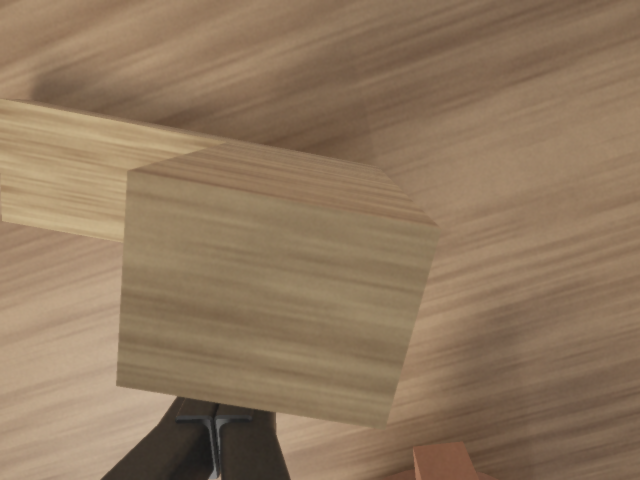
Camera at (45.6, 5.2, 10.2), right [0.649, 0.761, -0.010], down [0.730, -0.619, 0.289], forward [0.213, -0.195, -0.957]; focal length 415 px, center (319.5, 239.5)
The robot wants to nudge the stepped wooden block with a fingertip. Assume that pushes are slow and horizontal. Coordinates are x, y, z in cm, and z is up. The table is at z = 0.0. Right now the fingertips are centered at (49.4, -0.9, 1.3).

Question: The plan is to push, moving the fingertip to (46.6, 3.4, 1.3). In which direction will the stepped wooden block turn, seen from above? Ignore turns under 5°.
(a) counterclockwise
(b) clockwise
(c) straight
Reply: a

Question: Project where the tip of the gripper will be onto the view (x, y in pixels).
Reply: (289, 205)
